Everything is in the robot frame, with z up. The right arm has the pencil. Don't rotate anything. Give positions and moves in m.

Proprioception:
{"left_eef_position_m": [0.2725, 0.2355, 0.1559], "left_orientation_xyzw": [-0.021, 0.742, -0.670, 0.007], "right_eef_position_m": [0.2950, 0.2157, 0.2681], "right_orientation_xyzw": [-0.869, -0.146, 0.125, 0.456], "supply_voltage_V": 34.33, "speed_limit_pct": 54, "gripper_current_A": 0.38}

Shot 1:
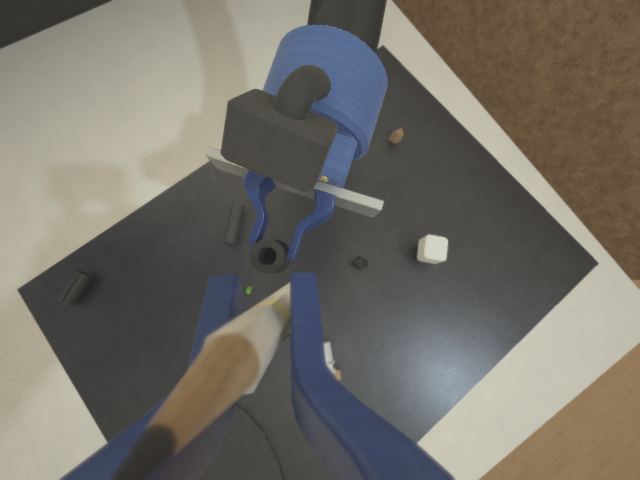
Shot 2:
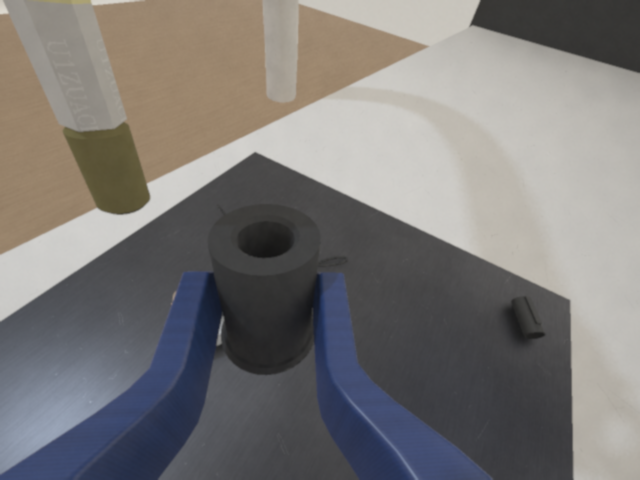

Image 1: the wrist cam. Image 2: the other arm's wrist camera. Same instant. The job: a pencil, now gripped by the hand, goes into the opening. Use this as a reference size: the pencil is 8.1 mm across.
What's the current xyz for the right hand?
[0.2950, 0.2157, 0.2681]
